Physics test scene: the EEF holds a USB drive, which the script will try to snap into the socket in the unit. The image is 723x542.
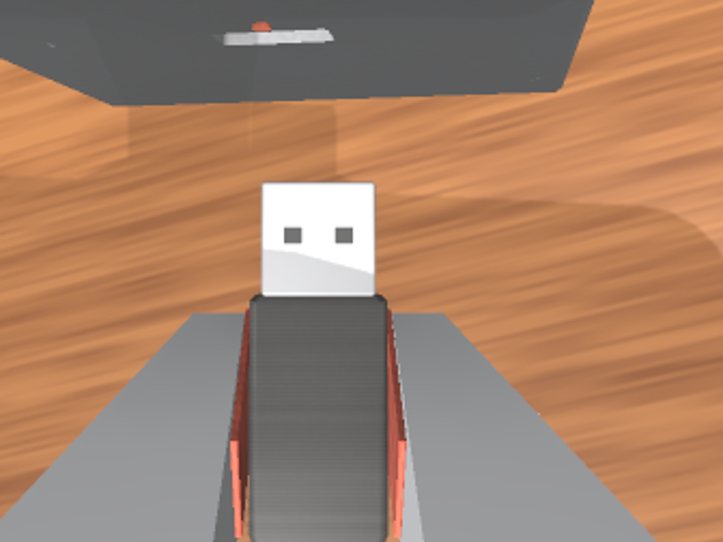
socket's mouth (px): (273, 37)
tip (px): (318, 183)
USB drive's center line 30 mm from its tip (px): (318, 466)
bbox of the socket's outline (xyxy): [210, 29, 335, 45]
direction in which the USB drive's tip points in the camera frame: [0.00, -1.00, 0.09]
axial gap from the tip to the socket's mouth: 15.9 mm
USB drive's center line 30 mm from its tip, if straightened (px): (318, 466)
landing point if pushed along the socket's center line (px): (318, 38)

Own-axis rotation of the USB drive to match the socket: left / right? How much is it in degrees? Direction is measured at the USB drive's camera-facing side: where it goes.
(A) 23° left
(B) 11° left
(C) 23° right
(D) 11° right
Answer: B

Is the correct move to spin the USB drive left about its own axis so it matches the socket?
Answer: yes

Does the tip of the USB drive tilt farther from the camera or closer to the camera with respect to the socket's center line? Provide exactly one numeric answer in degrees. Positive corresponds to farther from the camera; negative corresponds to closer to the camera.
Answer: 0
